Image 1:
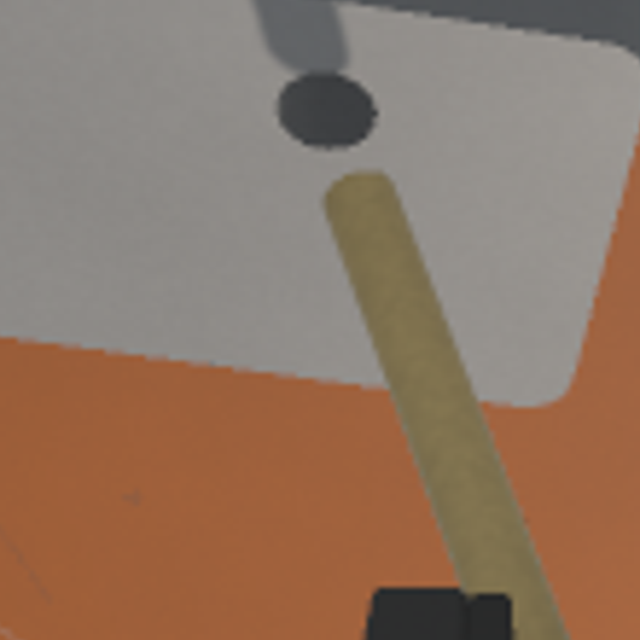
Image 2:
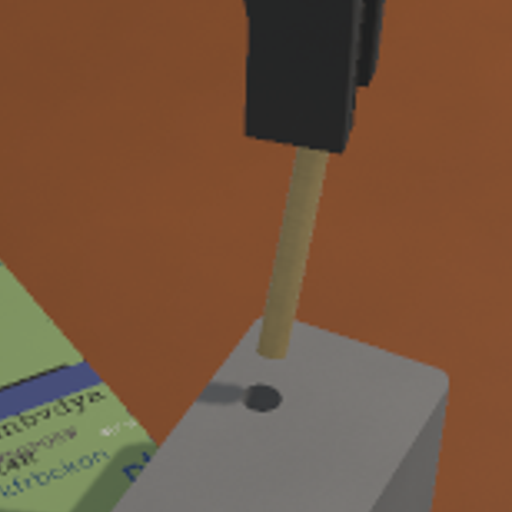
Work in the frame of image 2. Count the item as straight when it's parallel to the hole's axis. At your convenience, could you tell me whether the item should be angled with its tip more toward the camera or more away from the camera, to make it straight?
Away

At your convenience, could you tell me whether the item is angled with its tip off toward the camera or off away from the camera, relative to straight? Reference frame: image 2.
Toward

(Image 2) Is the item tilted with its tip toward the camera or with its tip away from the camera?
It's tilted 18° with its tip toward the camera.

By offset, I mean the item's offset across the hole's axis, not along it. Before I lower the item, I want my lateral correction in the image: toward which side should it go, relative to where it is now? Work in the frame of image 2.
The left.

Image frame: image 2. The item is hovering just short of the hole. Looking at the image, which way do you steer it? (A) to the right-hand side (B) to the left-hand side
B

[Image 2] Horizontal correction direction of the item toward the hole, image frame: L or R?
L

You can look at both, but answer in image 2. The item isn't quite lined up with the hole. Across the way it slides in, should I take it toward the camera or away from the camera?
toward

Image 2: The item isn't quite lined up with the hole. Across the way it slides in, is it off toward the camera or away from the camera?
away

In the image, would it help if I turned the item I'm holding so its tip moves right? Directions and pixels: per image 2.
Yes

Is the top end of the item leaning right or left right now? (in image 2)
Right
